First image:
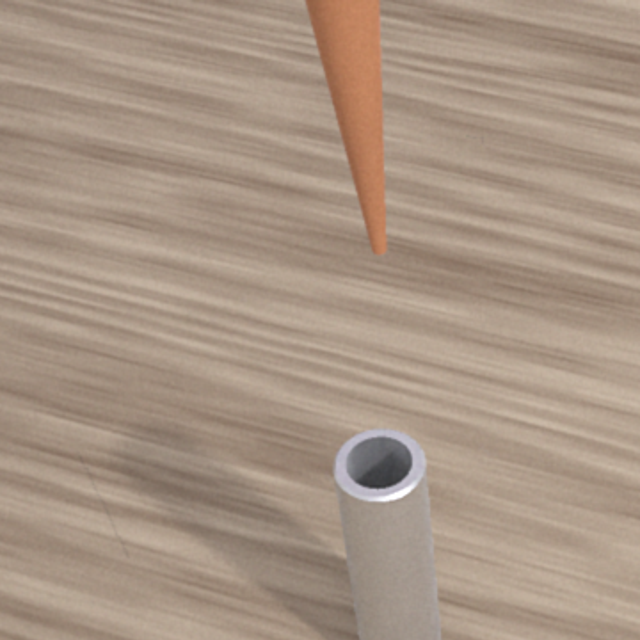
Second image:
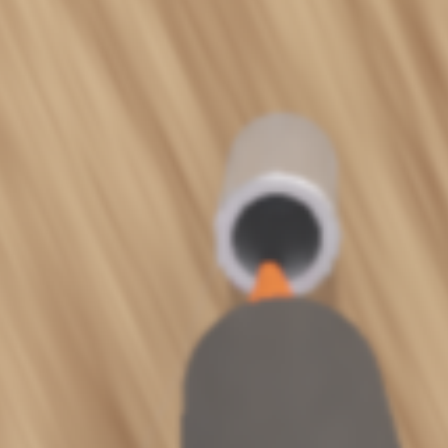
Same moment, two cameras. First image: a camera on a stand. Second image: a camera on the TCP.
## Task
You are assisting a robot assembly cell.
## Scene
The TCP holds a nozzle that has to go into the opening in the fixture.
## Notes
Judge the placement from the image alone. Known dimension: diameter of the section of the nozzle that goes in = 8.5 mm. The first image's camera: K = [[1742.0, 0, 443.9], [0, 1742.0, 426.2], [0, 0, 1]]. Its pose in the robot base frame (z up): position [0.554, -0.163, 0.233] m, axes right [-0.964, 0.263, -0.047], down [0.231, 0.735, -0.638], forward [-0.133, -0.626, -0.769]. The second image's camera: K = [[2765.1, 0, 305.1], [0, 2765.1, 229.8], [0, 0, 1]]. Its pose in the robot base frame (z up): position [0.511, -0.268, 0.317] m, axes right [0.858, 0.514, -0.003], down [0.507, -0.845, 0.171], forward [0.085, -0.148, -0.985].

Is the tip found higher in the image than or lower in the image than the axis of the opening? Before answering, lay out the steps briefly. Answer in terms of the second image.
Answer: Tip at [269, 273], opening at [276, 238]
Gap along the axis ≈ 43.5 mm
Pushed straight in, it lands at [276, 191]
Its miss has a component of 47.1 px up in the image
Scale that way ≈ 9.98 px/mm
Offset = 47.1 / 9.98 = 4.7 mm
Answer: higher
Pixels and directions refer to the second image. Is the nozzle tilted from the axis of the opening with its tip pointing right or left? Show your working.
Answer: Tip at [269, 273]
50 mm back along its center line: [285, 415]
If it were straight, that would be at [257, 415]
The difference has a component of 28.0 px right
At about 15.31 px/mm, that's 28.0 / 15.31 = 1.8 mm
Its back end leans asin(1.8 / 50) = 2° that way, so its tip points left
Answer: left
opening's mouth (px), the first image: [379, 462]
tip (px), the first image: [379, 249]
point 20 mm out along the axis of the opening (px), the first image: [367, 364]
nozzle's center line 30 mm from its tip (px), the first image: [349, 44]
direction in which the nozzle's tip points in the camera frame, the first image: [0.07, 0.62, 0.78]
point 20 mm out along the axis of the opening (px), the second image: [273, 276]
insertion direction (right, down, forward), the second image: [0.00, -0.17, 0.99]
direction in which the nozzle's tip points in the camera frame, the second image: [-0.03, -0.17, 0.98]
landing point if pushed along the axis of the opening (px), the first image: [403, 480]
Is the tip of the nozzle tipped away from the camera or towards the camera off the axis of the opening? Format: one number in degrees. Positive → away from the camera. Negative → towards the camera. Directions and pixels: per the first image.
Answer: 1
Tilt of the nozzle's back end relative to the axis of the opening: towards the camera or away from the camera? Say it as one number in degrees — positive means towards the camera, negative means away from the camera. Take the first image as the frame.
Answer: 1
